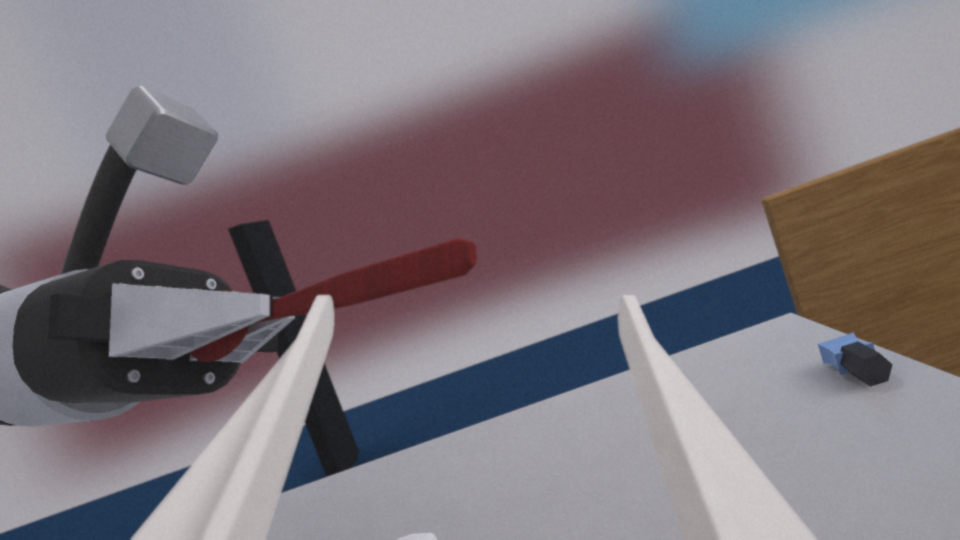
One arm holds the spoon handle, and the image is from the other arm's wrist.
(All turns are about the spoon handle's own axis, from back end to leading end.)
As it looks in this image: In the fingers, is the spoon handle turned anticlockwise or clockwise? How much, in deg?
5 degrees clockwise
